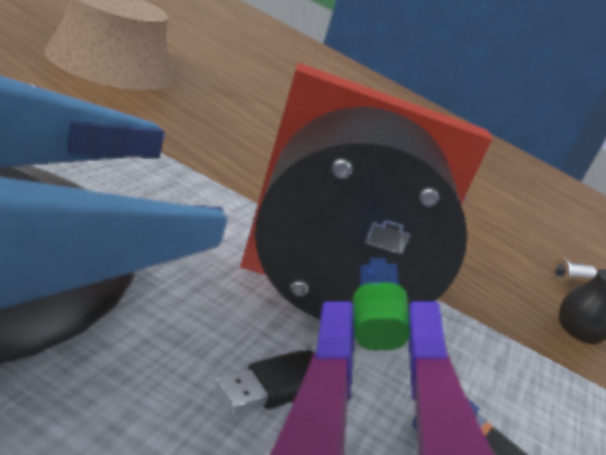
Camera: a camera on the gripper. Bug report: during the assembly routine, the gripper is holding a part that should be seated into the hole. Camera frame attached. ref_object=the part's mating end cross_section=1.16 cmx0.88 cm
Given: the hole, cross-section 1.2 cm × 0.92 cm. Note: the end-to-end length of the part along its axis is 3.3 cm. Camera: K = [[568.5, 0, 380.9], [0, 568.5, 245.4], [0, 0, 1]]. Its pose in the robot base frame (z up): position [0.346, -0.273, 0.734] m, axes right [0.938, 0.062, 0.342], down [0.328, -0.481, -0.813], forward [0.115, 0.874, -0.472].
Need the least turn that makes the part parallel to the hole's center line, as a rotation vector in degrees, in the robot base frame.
[2, 0, -1]
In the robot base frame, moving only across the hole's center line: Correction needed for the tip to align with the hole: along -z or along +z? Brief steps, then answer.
Move right ≈ 3.4 mm, along [0.92, 0.08, 0.37]
Move farther from the camera ≈ -7.9 mm, along [0.37, 0.03, -0.93]
z: 3.4 × 0.37 + -7.9 × -0.93 = 8.6 mm
Answer: +z
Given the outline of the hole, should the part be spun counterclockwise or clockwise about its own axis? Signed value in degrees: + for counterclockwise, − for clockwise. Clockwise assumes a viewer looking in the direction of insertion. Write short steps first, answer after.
Across its tip, its midline runs from (360, 273) to (396, 272)
Matched to the hole, that would run from (361, 267) to (395, 277)
So it's rolled about 20° counterclockwise
Answer: -20
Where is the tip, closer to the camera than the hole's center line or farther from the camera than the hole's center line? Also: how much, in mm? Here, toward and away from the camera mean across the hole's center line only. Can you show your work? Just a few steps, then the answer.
Tip at (378, 272), hole at (387, 238)
Gap along the axis ≈ 8.6 mm
Pushed straight in, it lands at (378, 259)
Its miss has a component of 20.1 px farther from the camera
Scale that way ≈ 2.54 px/mm
Offset = 20.1 / 2.54 = 7.9 mm
Answer: farther, 7.9 mm
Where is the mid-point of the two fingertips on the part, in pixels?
(381, 324)
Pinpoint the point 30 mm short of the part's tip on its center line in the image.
(381, 328)
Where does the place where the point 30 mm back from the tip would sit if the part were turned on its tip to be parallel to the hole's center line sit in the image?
(379, 330)
